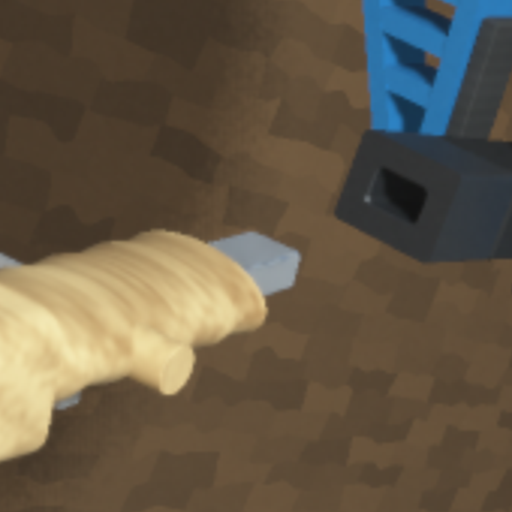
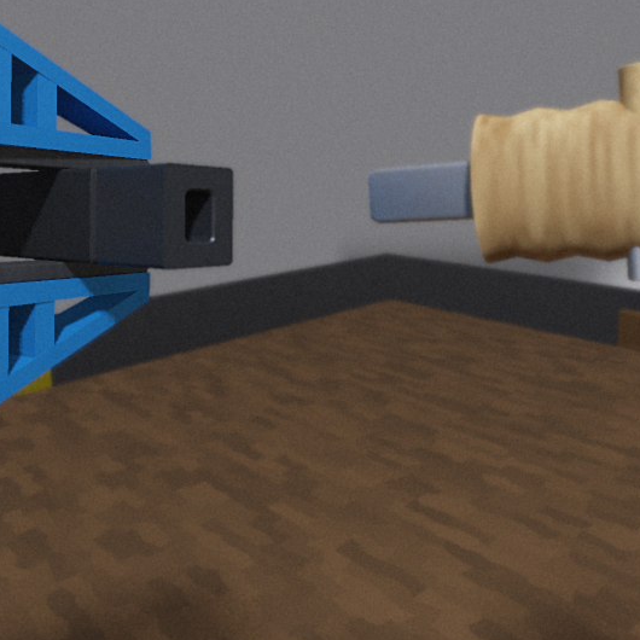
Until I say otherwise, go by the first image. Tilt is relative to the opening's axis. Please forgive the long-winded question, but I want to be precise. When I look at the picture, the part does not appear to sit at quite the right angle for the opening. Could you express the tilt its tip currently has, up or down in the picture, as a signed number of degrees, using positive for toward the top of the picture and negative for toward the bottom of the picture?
+8°

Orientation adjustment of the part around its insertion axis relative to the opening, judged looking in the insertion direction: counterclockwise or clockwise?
clockwise

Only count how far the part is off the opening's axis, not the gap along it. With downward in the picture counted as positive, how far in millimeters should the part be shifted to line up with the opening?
-5.5 mm
